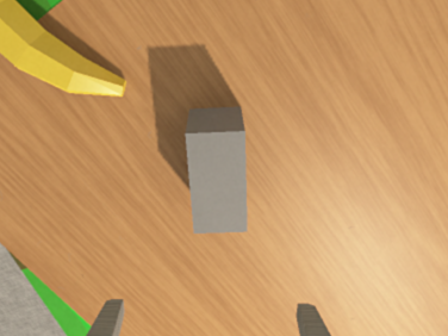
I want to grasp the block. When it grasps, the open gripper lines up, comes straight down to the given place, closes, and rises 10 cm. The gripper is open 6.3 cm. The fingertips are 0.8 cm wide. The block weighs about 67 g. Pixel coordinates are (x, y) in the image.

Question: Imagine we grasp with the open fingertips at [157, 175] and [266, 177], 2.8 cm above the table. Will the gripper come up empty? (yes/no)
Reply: no
